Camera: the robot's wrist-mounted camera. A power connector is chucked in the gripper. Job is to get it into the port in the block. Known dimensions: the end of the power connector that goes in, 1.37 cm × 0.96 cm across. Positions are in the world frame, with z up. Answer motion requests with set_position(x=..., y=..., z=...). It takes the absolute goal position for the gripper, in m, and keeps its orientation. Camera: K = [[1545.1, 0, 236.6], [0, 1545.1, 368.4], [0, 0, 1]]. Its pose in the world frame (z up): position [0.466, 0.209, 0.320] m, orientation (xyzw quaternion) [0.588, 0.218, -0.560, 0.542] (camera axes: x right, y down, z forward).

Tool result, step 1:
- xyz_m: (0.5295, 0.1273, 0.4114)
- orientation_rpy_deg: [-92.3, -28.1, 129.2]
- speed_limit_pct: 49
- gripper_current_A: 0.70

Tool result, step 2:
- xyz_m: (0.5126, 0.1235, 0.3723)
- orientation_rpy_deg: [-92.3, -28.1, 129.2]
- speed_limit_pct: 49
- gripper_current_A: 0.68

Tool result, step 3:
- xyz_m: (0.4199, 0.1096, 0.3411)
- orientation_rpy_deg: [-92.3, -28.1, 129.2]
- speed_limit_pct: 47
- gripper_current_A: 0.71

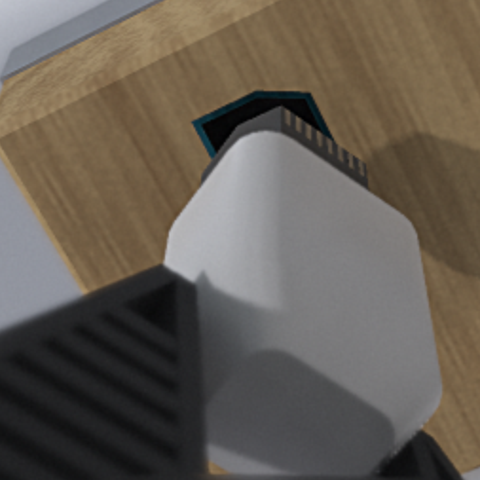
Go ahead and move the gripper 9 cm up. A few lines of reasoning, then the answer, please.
Now at (0.4199, 0.1096, 0.3411)
Move by (0.0000, 0.0000, 0.0900)
x: 0.4199 + 0.0000 = 0.4199
y: 0.1096 + 0.0000 = 0.1096
z: 0.3411 + 0.0900 = 0.4311
Answer: set_position(x=0.4199, y=0.1096, z=0.4311)

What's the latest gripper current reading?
0.71 A
